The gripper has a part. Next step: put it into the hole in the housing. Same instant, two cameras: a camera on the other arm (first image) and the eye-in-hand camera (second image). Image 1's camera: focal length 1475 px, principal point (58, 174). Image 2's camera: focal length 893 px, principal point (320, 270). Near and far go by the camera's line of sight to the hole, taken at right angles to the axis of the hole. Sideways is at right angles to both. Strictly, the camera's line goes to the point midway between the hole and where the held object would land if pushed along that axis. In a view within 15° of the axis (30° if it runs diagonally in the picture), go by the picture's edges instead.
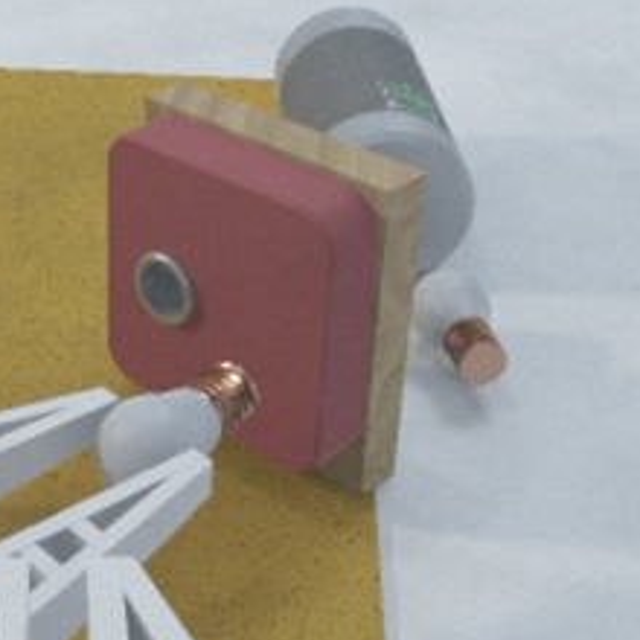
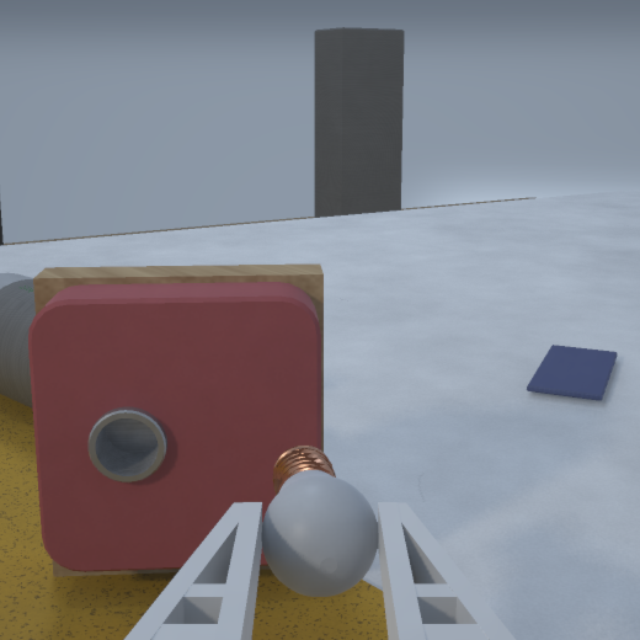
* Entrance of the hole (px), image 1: (161, 290)
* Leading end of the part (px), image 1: (233, 389)
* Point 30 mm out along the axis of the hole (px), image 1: (59, 344)
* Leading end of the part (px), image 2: (302, 472)
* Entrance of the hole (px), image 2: (126, 447)
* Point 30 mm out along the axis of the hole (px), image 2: (102, 514)
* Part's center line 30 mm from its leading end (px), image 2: (324, 551)
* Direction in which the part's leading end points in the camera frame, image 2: [-0.14, -0.21, 0.97]
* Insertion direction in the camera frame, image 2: [-0.07, -0.21, 0.98]
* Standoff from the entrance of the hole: 18.8 mm
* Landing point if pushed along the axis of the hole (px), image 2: (298, 435)
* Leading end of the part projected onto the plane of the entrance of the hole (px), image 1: (296, 351)

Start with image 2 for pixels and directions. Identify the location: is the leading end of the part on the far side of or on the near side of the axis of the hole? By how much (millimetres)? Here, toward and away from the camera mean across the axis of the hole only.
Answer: Near side, 7.0 mm

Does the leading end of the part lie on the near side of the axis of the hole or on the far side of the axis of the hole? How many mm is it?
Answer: Near side, 7.0 mm

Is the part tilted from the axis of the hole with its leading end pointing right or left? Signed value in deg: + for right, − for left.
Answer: -4

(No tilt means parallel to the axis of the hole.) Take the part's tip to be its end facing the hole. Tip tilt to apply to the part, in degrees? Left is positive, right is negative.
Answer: -4°

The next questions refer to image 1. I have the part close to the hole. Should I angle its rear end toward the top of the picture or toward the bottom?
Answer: Top

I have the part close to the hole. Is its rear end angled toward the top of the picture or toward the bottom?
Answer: Bottom
